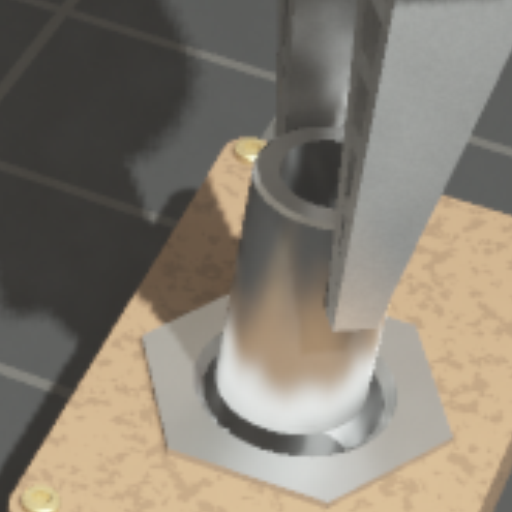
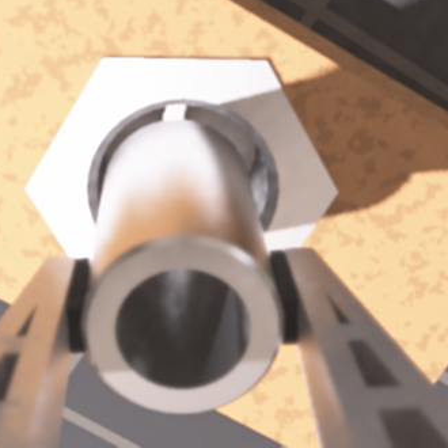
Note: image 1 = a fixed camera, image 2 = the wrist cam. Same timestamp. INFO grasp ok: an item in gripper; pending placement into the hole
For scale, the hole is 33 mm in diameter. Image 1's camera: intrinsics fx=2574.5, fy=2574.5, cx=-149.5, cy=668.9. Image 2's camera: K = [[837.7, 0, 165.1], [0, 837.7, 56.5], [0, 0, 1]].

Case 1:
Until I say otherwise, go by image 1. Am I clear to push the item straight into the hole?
Yes. It's lined up and straight, so slide it straight in.
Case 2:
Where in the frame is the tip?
(291, 381)
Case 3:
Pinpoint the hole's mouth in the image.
(295, 385)
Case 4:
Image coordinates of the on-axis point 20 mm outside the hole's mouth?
(313, 301)
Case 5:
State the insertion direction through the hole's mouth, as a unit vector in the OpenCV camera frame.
[-0.03, 0.65, 0.76]
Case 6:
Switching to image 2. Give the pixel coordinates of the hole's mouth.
(182, 190)
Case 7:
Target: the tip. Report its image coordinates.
(177, 188)
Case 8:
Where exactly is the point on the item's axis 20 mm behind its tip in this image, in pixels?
(179, 237)
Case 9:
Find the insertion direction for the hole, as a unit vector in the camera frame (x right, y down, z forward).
[0.00, -0.25, 0.97]
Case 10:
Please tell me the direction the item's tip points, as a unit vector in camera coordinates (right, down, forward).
[0.00, -0.25, 0.97]
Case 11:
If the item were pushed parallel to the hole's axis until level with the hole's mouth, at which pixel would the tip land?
(176, 184)
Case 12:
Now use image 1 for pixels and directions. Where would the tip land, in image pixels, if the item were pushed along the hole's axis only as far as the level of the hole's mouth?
(289, 389)
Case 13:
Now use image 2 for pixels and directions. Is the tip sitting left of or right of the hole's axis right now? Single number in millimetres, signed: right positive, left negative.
-1.0
